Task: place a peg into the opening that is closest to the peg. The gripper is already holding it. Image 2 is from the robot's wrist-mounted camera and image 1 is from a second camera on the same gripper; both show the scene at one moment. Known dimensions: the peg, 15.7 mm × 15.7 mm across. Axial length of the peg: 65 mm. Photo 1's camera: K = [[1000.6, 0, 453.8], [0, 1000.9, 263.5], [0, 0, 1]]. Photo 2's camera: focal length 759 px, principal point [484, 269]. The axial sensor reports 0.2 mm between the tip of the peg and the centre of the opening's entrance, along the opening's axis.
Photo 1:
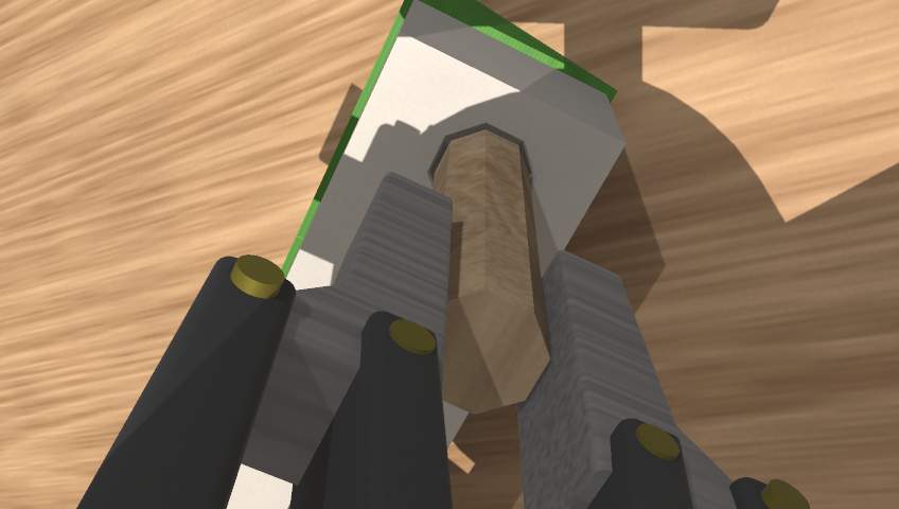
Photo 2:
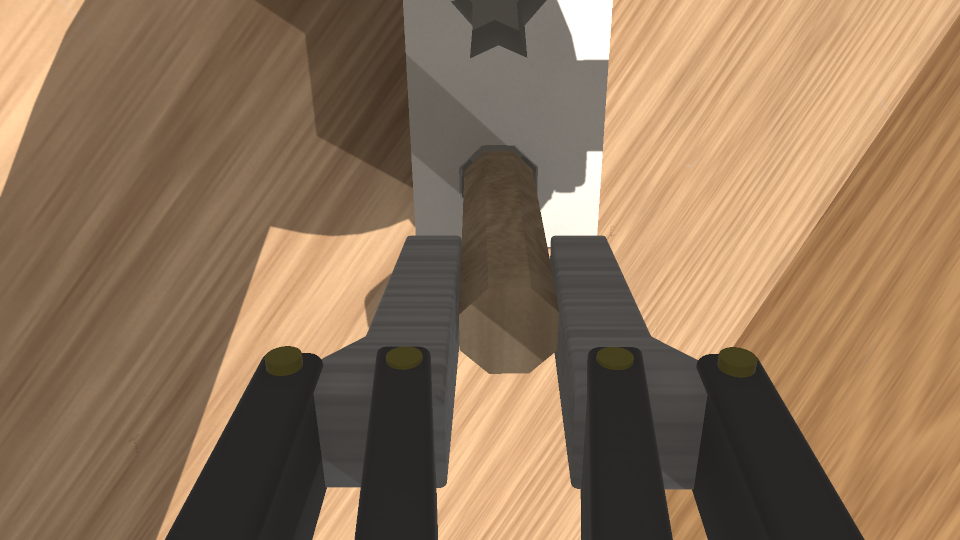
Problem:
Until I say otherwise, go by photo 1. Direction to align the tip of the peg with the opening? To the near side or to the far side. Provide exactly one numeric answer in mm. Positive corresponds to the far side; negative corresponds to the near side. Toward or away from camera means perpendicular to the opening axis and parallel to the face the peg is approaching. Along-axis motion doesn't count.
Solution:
0.1
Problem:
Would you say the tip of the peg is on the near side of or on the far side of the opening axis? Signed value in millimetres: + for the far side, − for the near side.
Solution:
-0.1
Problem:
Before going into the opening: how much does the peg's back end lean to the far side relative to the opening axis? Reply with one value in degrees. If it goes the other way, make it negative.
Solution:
0
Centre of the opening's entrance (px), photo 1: [481, 175]
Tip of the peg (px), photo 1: [482, 175]
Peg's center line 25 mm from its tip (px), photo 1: [481, 228]
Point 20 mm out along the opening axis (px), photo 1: [480, 216]
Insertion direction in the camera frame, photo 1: [0.03, -0.41, 0.91]
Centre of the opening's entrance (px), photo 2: [498, 182]
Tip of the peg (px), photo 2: [498, 183]
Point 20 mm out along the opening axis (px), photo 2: [501, 216]
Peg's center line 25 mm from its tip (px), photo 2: [501, 227]
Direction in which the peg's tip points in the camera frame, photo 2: [-0.01, -0.46, 0.89]
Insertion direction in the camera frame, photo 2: [-0.01, -0.46, 0.89]
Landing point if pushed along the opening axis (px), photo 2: [498, 183]
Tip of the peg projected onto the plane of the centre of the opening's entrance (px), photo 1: [482, 175]
